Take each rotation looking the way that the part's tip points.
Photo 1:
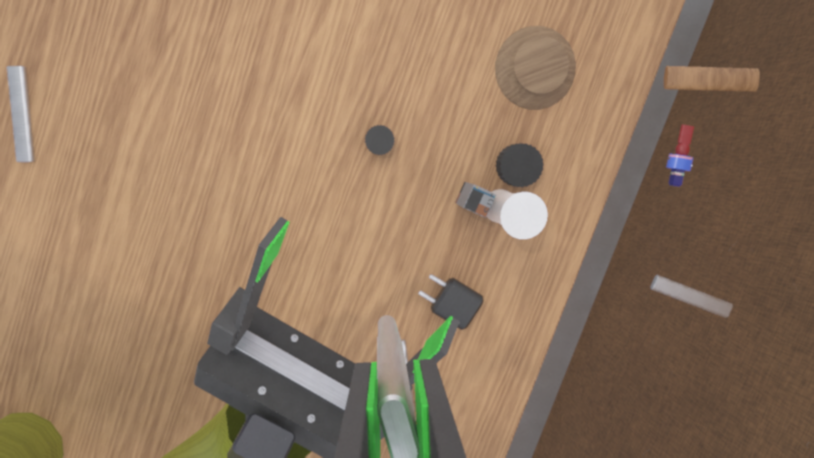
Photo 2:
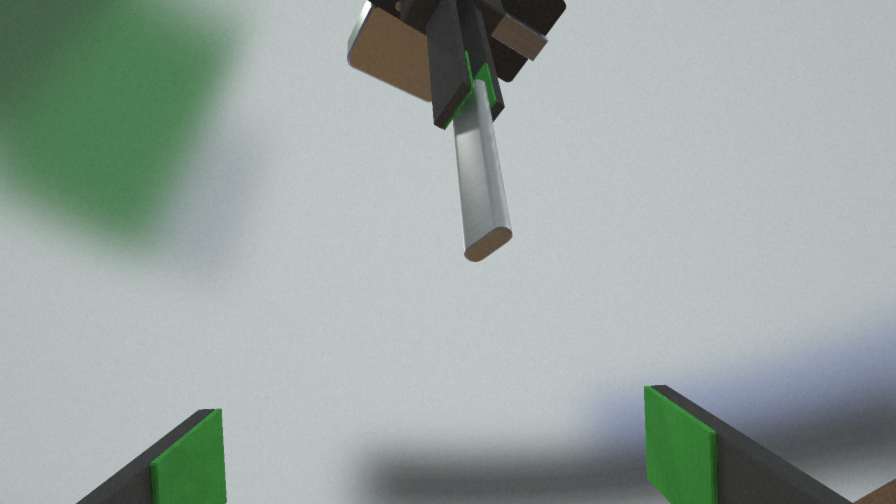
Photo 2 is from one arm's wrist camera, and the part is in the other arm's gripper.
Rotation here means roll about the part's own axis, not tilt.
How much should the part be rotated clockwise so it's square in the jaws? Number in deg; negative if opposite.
14

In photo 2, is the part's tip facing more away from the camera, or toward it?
toward

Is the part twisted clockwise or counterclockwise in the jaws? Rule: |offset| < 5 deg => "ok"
counterclockwise
